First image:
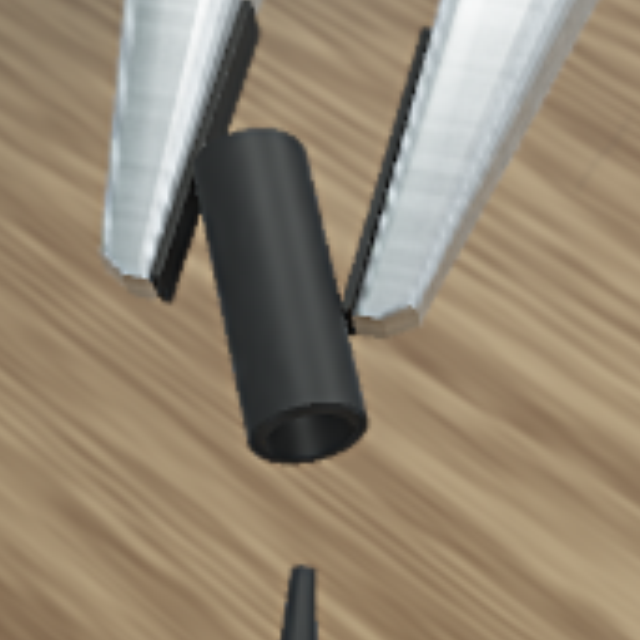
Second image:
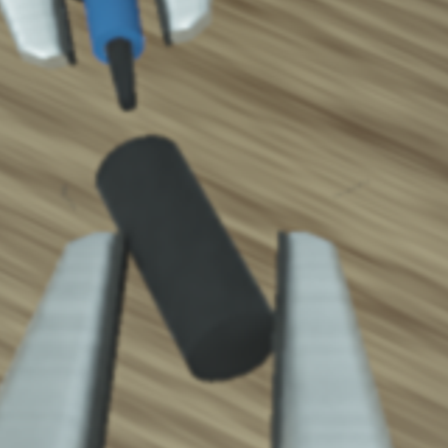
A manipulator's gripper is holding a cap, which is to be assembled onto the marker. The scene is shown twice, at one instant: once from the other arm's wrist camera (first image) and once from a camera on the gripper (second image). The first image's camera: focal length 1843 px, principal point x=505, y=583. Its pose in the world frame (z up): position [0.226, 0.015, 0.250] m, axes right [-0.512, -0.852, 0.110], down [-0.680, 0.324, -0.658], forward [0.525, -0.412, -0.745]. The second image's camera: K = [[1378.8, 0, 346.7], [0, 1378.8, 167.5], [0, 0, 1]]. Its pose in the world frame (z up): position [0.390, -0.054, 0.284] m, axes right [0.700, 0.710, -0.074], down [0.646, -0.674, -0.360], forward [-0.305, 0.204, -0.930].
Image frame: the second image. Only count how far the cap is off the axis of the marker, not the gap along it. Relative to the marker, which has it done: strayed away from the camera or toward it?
toward
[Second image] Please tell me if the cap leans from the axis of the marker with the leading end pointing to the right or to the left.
Left
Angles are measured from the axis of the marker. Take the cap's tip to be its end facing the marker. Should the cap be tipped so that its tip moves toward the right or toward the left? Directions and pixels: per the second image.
Its tip should move toward the right.
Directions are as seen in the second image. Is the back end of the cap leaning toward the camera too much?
Yes
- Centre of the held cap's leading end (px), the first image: x=309, y=436
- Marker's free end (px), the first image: x=303, y=570
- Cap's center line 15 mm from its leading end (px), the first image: x=276, y=287
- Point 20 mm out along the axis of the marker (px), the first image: x=317, y=364
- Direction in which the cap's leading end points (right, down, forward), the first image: [0.23, 0.90, -0.36]
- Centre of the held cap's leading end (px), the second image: x=138, y=168
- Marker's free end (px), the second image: x=128, y=105
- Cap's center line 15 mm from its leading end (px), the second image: x=187, y=258
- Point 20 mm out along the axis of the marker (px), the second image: x=149, y=235
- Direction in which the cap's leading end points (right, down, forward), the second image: [-0.45, -0.65, 0.61]
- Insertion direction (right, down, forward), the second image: [-0.22, -0.75, 0.62]
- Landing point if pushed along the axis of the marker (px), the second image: x=125, y=94
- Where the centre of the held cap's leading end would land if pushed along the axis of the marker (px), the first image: x=300, y=561
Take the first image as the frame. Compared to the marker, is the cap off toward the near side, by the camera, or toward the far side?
Toward the near side, 1.9 mm.
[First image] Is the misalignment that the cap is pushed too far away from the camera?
No
